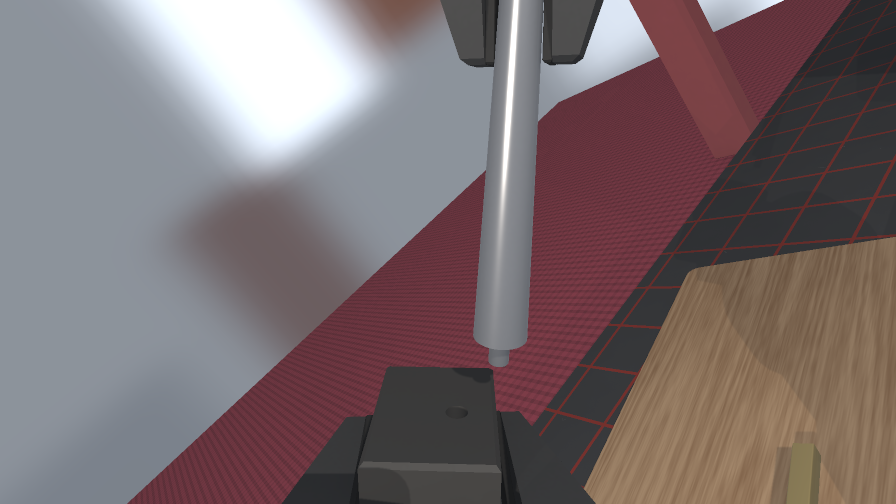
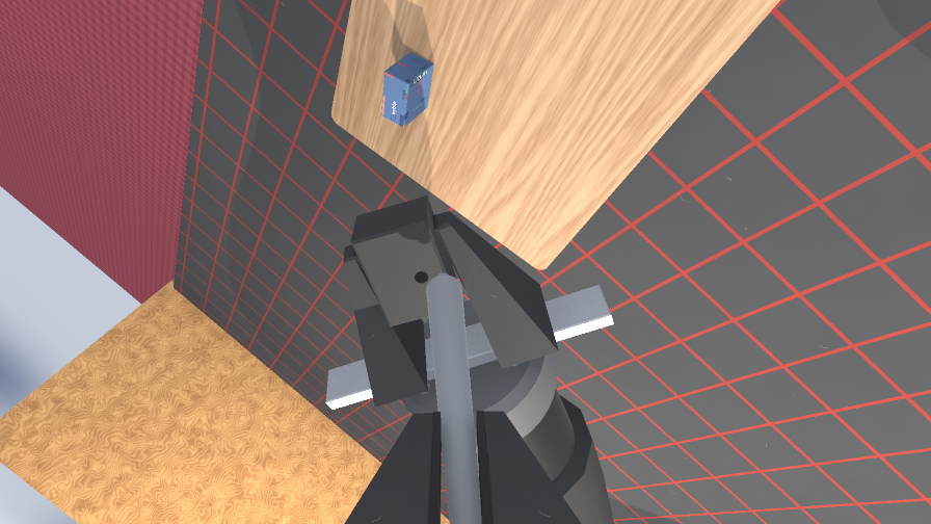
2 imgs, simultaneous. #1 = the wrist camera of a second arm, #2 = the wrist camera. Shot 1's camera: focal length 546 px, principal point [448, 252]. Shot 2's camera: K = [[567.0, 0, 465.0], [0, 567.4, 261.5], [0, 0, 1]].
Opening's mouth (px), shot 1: [456, 412]
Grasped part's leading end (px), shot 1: [498, 361]
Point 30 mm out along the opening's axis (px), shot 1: [458, 249]
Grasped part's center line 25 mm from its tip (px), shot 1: [507, 227]
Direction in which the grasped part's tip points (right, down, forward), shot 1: [-0.02, 0.94, 0.35]
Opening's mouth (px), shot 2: [421, 277]
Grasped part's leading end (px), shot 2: [442, 277]
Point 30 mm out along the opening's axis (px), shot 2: [419, 346]
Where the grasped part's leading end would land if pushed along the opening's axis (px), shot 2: [442, 261]
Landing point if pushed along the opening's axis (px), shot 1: [497, 402]

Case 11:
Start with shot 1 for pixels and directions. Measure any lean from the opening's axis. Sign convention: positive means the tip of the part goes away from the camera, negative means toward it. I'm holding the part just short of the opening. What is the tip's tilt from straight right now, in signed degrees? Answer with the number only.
3

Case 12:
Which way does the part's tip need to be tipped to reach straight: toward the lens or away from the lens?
Toward the lens, by 3°.

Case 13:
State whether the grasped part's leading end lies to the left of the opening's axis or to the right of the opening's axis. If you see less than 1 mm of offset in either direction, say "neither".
Right

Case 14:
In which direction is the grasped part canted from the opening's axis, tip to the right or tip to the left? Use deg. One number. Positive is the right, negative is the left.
-1

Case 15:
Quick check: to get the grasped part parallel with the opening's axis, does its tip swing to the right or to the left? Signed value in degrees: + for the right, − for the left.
1

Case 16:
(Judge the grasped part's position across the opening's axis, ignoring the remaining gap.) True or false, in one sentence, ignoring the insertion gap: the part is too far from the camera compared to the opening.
True, it is too far from the camera.

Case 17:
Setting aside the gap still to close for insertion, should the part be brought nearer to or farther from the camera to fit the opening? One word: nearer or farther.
nearer
